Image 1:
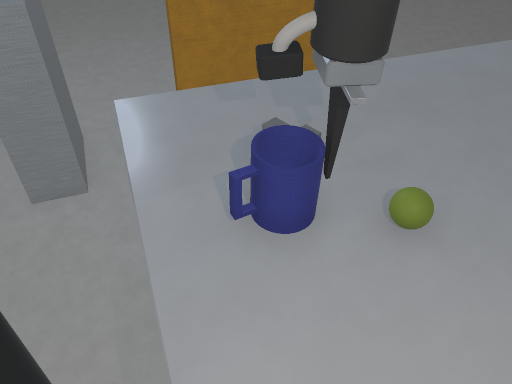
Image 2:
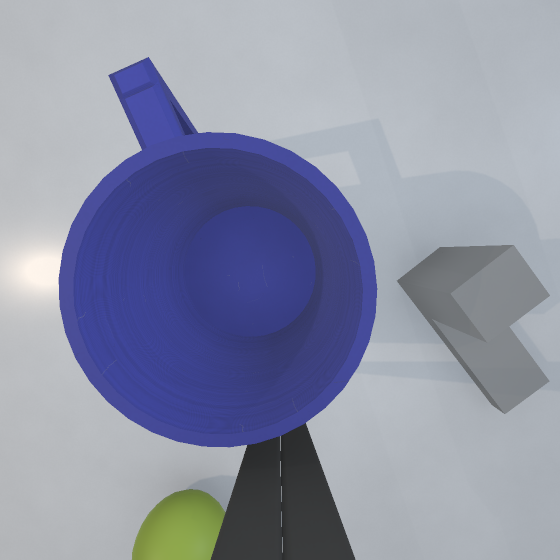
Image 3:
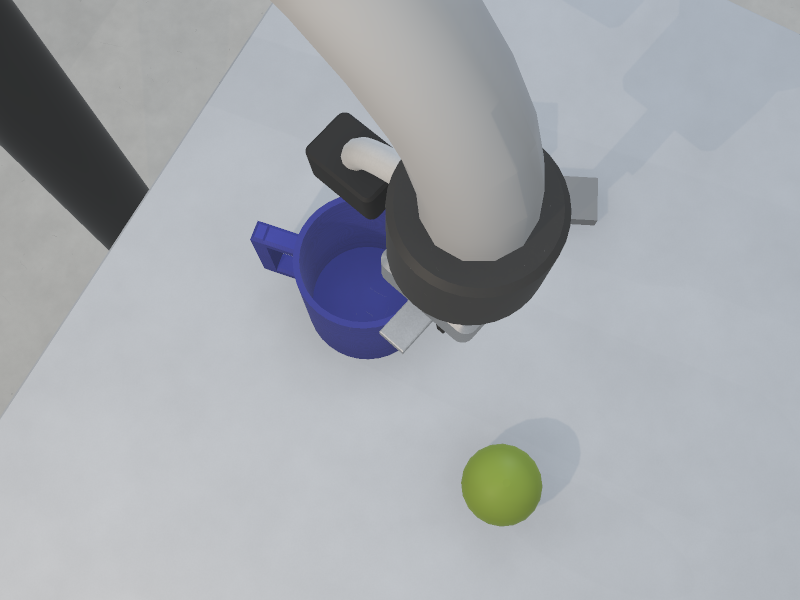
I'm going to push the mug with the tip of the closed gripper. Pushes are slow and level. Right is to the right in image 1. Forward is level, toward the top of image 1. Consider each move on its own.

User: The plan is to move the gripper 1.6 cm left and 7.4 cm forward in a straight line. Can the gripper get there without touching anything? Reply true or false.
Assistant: true

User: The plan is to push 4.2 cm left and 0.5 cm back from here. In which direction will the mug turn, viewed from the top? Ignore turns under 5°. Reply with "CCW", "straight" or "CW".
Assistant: CCW
